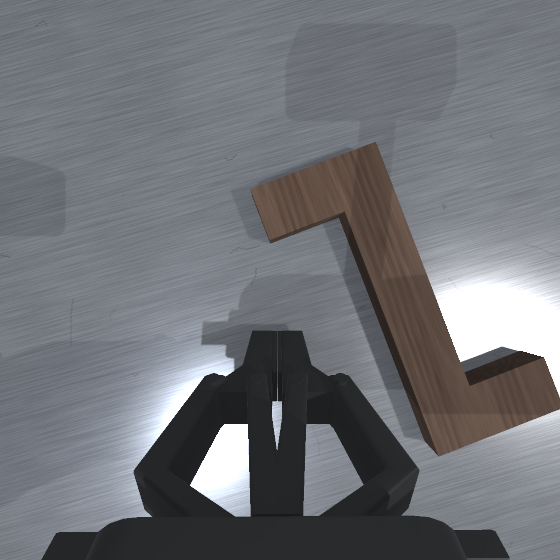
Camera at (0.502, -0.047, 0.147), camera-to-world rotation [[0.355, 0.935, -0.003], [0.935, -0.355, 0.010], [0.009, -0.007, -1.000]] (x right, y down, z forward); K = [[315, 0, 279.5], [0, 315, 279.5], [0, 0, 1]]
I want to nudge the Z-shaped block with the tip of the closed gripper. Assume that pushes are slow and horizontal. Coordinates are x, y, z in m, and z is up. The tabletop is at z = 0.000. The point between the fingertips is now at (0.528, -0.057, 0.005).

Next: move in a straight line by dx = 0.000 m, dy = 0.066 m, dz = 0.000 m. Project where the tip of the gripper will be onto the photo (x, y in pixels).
(412, 291)

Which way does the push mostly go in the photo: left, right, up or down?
right

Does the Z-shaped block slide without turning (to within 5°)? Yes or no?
Yes

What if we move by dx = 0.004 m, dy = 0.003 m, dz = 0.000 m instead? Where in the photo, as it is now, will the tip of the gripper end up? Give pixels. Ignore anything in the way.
(287, 350)

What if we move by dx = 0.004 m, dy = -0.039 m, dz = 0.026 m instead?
(181, 406)
